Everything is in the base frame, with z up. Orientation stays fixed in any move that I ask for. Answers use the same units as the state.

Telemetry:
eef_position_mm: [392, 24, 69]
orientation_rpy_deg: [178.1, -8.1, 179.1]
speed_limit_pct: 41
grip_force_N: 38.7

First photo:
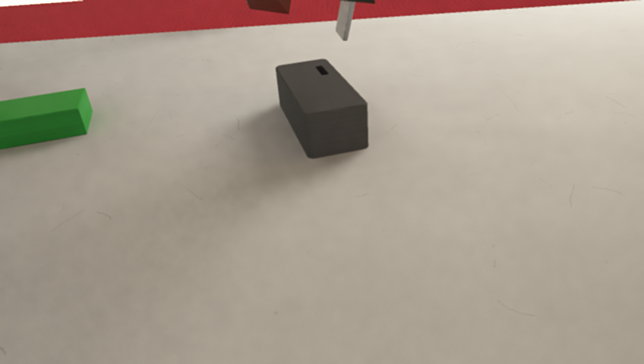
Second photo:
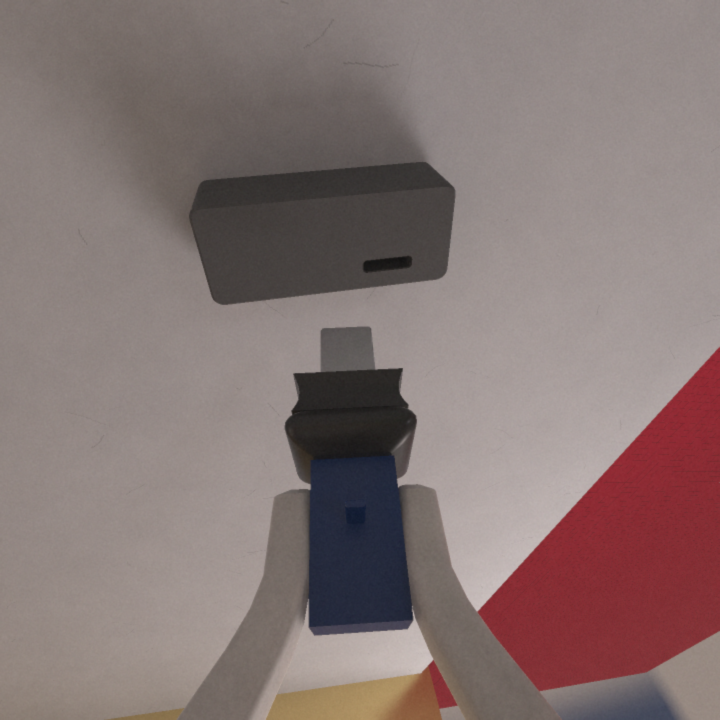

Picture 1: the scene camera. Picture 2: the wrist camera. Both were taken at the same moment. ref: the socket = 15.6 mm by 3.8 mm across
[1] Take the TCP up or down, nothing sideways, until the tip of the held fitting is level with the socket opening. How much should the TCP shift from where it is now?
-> [0, 0, -23]

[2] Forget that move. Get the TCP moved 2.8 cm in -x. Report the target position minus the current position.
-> [-28, 0, 0]
